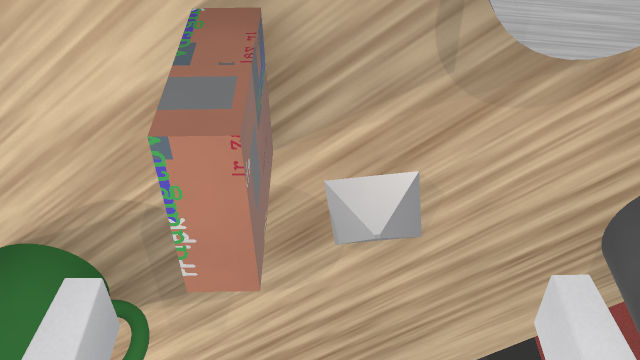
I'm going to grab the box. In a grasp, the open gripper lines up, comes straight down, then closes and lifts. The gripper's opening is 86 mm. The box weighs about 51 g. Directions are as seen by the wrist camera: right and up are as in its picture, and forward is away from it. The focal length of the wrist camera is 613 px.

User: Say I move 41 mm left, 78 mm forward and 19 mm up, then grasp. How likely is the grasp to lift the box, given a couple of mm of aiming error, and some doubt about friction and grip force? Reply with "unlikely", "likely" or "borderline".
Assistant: unlikely

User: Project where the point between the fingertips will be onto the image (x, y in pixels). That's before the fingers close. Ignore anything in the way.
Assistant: (199, 195)

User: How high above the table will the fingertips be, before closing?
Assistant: 96 mm
